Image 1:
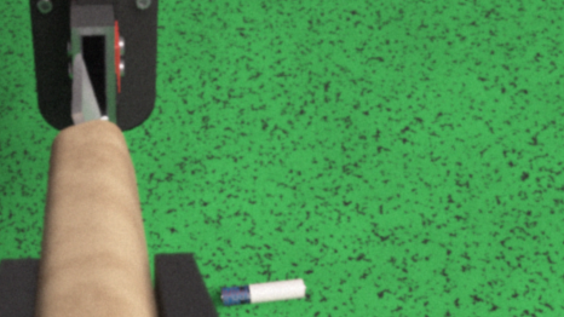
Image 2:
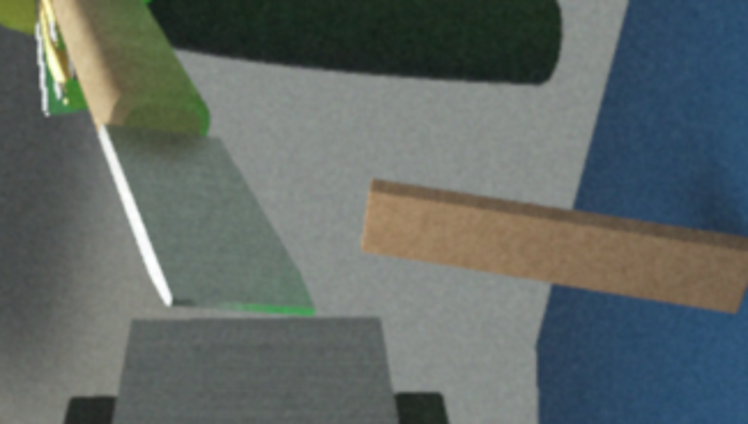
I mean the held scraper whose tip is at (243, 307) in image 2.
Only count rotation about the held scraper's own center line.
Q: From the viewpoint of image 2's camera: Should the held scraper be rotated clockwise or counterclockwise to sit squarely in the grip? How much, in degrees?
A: counterclockwise, 16 degrees

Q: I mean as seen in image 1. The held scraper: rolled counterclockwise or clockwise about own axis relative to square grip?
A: counterclockwise

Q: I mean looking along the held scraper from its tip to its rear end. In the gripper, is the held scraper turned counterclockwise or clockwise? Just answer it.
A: clockwise

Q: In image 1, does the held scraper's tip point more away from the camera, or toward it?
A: away
